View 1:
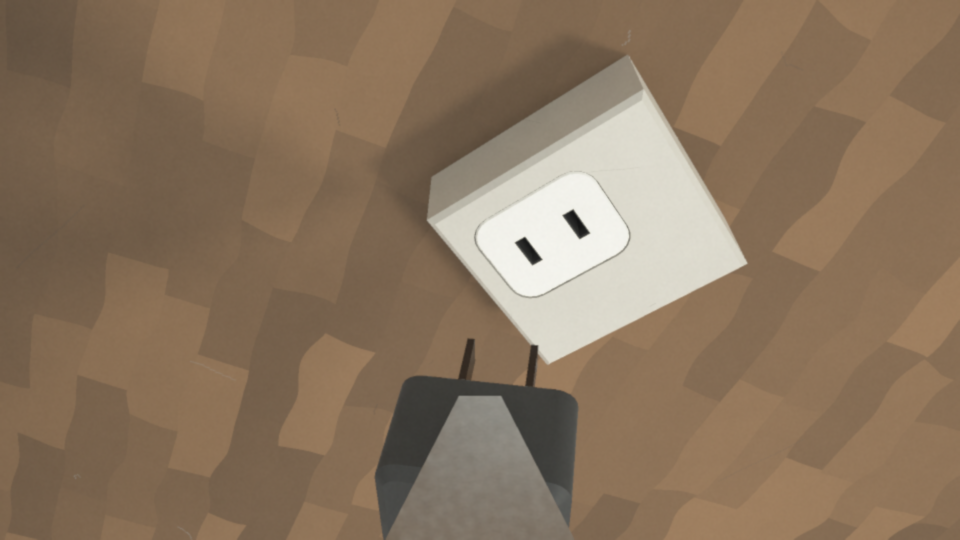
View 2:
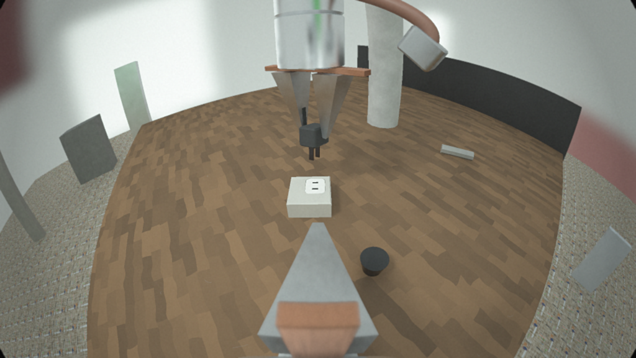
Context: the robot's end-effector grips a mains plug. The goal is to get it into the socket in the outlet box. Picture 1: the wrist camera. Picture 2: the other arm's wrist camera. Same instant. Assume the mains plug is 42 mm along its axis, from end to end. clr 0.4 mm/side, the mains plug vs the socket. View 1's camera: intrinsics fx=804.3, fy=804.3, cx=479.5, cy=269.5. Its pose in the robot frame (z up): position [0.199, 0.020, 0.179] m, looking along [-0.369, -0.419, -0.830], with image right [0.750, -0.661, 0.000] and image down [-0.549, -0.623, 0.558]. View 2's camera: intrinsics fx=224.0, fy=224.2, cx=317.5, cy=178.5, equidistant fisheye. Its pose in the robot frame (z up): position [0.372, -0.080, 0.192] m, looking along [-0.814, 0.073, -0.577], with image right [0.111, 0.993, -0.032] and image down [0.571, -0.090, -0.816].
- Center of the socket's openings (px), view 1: (552, 237)
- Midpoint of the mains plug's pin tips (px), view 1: (502, 351)
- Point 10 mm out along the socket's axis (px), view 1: (555, 262)
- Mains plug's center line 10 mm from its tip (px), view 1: (496, 387)
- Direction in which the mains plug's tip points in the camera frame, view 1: [0.15, -0.61, 0.78]
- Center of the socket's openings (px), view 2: (315, 185)
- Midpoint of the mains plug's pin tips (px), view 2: (314, 158)
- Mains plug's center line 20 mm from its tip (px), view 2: (314, 143)
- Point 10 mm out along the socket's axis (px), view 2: (314, 179)
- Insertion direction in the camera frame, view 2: [0.03, 0.82, 0.58]
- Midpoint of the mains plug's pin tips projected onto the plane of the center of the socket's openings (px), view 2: (315, 179)
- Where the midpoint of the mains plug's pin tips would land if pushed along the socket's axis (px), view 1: (499, 266)

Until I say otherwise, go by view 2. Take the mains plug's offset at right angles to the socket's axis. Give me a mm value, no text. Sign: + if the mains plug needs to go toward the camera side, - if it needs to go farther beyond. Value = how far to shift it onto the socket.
14.2

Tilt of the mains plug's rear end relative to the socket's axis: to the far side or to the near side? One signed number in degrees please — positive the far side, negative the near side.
9

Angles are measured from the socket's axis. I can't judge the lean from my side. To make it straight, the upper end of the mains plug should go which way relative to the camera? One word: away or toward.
toward

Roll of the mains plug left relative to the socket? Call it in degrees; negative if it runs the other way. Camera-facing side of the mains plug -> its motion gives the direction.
34

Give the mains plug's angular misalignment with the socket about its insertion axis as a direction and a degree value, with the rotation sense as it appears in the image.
clockwise 34 deg

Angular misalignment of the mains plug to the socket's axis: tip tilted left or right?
Left

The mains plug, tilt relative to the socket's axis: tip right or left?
Left

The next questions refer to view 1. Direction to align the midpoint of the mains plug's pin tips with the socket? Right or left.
Right

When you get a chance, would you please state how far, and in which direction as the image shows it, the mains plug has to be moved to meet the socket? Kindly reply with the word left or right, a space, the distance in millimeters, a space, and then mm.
right 12.6 mm
